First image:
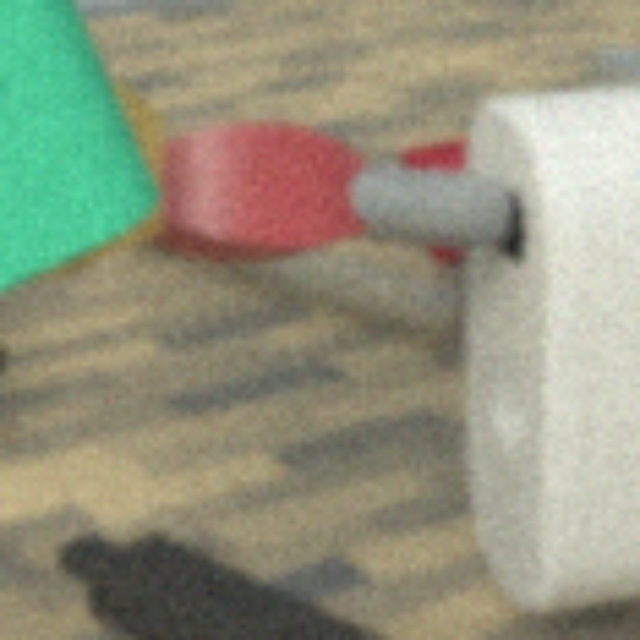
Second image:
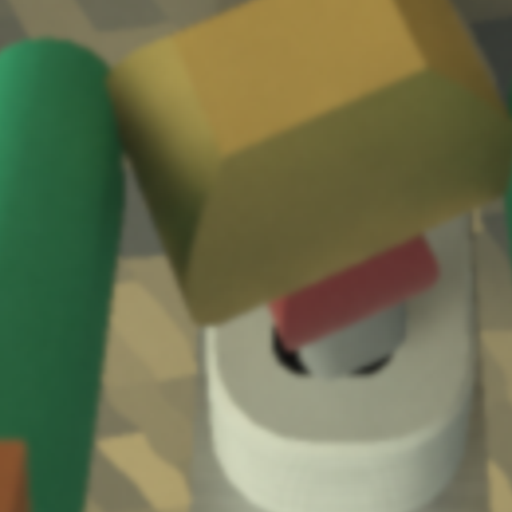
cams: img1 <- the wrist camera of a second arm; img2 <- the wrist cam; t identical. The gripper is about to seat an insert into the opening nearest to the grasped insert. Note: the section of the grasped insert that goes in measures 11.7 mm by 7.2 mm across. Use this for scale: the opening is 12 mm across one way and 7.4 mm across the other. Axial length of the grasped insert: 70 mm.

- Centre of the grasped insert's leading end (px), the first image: (490, 213)
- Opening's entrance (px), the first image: (506, 219)
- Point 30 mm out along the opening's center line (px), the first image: (227, 248)
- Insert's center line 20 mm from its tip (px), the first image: (313, 200)
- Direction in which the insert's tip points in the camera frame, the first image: [0.91, 0.03, 0.42]
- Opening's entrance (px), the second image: (333, 338)
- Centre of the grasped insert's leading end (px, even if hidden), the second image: (352, 335)
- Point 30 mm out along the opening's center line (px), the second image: (336, 181)
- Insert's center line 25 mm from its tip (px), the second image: (337, 254)
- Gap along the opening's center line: 1 mm
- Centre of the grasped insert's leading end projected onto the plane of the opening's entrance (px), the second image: (352, 340)
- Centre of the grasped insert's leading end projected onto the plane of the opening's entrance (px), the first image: (500, 212)

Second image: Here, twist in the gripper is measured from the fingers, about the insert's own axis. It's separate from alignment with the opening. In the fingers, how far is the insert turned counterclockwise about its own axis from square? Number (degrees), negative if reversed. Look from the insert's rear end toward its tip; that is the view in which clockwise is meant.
23

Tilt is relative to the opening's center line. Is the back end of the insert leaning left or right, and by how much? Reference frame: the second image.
Left, 4°

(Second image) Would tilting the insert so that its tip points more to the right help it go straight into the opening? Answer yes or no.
no

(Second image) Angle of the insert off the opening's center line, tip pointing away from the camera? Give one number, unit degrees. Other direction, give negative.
11

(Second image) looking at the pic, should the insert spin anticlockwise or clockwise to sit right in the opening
clockwise

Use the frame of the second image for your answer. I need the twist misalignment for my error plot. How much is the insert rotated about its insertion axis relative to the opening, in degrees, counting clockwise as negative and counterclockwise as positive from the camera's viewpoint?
23°

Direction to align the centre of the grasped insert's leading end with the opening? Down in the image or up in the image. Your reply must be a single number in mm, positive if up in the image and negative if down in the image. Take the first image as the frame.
-1

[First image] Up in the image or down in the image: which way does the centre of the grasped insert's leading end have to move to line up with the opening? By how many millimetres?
1 mm down
